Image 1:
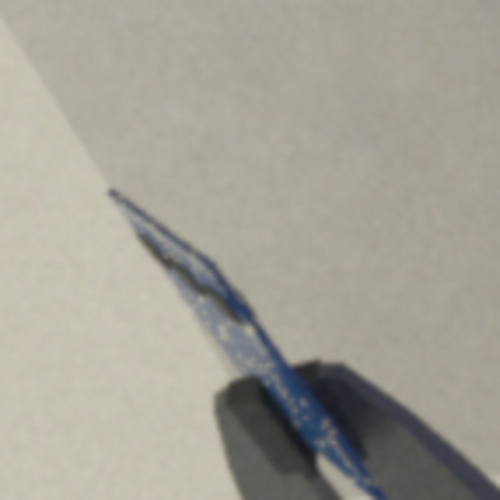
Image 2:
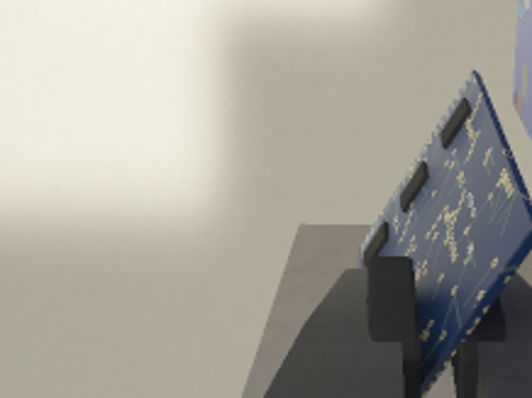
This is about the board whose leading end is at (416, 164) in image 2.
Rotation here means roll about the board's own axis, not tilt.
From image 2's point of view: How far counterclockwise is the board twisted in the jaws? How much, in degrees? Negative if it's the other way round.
-30.1
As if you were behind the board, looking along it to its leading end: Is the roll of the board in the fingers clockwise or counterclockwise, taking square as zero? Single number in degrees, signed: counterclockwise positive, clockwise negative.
-30.1
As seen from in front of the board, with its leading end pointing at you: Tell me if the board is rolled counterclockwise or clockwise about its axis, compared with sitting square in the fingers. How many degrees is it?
Counterclockwise, 30.1°
